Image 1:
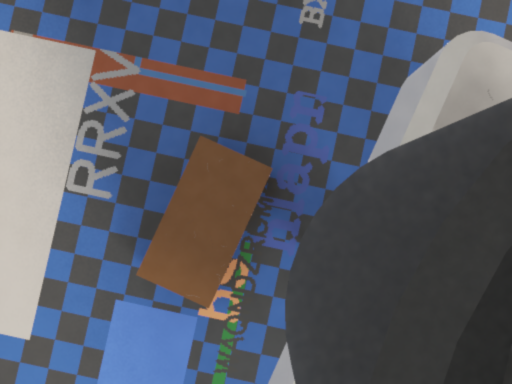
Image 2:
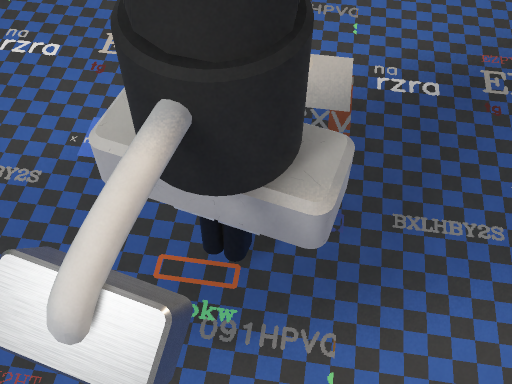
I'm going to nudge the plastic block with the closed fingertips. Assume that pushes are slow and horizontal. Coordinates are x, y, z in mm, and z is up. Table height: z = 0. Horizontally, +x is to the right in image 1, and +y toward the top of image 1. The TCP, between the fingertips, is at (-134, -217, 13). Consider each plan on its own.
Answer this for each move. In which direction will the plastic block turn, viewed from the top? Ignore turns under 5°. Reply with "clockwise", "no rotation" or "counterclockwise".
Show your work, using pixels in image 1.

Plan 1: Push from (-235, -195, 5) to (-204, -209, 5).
Center of mass: (207, 220)
Path: (126, 207) to (194, 238)
Looking along the push, its line passes 10 mm right of the center of mass.
Pushing on the right turns it counterclockwise.
Answer: counterclockwise

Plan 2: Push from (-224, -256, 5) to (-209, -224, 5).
Center of mass: (207, 220)
Path: (150, 347) to (184, 273)
The line of the push goes through the center of mass.
That leaves almost no lever to turn it.
Answer: no rotation

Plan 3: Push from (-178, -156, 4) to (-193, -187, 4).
Center of mass: (207, 220)
Path: (254, 117) to (222, 189)
The line of the push goes through the center of mass.
That leaves almost no lever to turn it.
Answer: no rotation
